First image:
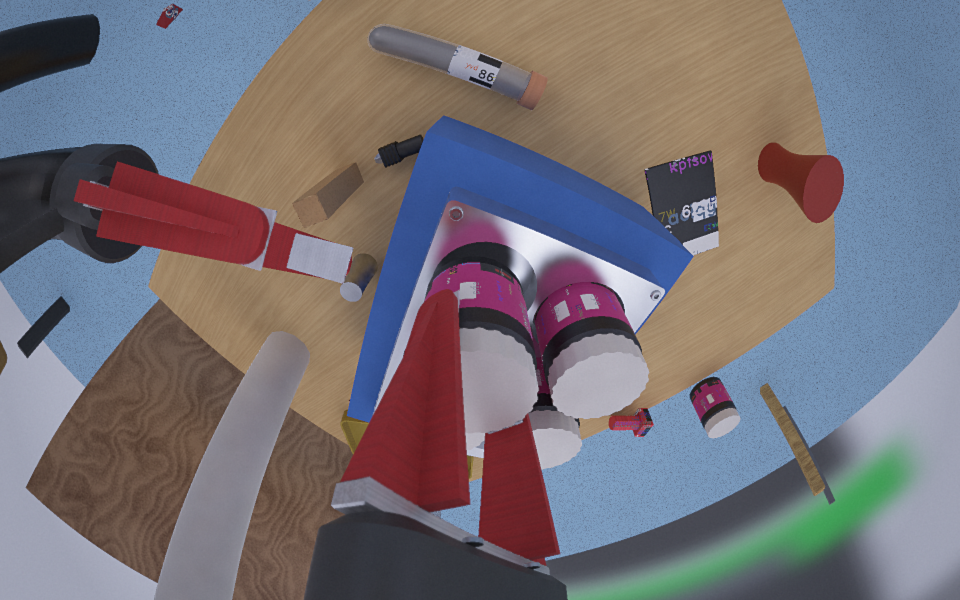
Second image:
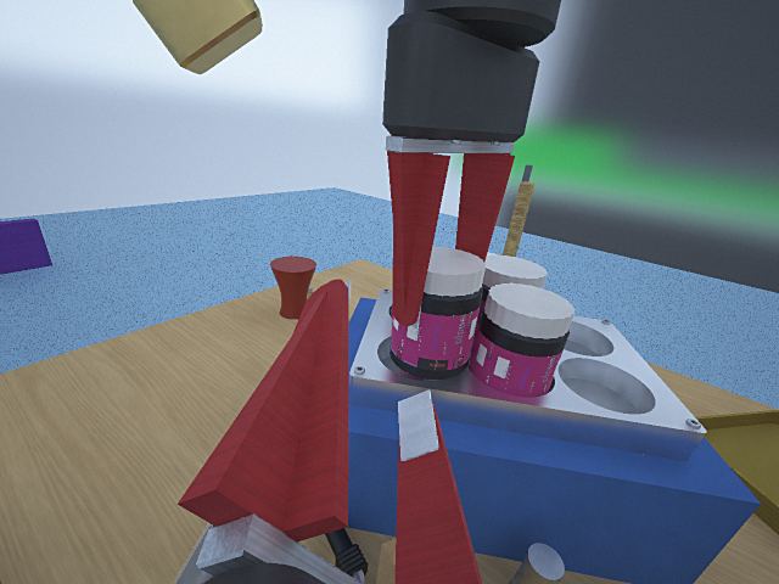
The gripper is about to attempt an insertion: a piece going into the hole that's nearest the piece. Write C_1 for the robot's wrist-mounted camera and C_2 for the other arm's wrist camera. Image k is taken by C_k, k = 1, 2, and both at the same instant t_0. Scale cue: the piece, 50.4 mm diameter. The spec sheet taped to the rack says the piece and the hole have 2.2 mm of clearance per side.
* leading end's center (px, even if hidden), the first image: (474, 297)
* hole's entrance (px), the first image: (484, 289)
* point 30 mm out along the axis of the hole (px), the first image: (484, 327)
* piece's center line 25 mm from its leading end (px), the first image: (474, 327)
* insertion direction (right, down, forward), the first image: [0.00, -0.58, 0.82]
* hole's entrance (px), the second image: (419, 354)
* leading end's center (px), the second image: (428, 357)
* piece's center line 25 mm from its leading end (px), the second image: (433, 323)
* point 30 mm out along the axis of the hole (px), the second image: (425, 314)
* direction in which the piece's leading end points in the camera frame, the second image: [-0.07, 0.89, 0.44]
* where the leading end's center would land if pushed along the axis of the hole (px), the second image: (428, 358)
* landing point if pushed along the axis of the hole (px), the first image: (474, 297)

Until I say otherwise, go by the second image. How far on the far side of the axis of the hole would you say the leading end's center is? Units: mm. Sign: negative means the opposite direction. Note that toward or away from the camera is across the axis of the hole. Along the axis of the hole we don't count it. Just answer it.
-2.5

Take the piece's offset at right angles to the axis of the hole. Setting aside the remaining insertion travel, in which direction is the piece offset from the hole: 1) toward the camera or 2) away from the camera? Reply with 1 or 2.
1

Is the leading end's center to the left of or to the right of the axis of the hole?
right

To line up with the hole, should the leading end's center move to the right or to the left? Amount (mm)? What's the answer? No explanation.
6.2 mm left

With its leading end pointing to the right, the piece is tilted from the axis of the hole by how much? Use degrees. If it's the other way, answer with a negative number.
+1.4

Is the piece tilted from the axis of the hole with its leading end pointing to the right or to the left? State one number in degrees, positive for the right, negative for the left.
+1.4
